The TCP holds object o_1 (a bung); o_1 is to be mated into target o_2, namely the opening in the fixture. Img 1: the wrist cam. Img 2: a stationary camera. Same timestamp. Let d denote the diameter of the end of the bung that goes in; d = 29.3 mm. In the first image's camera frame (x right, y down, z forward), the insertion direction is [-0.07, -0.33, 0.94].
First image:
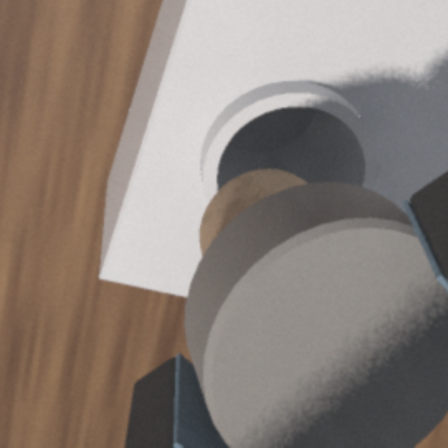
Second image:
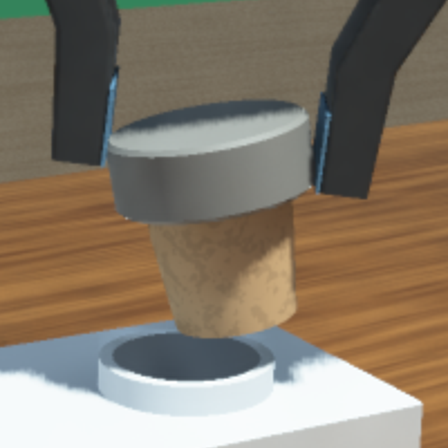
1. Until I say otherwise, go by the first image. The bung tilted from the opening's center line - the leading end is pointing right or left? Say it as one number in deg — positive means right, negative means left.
-10

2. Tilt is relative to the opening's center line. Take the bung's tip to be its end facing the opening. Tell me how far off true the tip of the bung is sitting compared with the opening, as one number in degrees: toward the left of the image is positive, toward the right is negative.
10°

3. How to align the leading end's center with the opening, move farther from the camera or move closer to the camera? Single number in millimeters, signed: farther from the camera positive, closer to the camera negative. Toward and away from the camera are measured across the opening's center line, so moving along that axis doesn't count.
-4.2

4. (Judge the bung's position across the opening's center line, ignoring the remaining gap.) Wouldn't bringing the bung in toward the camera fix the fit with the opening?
Yes

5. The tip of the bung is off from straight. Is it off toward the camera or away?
away
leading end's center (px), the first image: [262, 230]
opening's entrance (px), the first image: [291, 175]
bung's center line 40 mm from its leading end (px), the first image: [347, 356]
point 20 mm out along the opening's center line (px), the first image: [313, 231]
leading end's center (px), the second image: [236, 316]
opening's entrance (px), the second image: [186, 356]
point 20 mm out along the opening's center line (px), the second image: [189, 262]
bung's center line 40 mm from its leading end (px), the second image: [206, 127]
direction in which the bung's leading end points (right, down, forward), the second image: [0.14, 0.96, 0.23]
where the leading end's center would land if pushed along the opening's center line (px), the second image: [234, 356]
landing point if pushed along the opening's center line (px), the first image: [255, 206]

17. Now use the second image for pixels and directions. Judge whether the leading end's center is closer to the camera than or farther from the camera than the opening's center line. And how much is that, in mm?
farther, 0.4 mm
